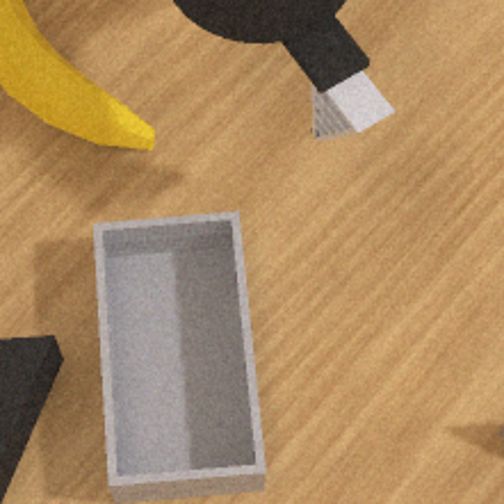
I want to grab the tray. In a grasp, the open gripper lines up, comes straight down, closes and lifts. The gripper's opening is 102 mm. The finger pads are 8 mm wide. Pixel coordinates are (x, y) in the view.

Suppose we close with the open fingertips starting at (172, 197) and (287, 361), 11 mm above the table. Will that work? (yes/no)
no
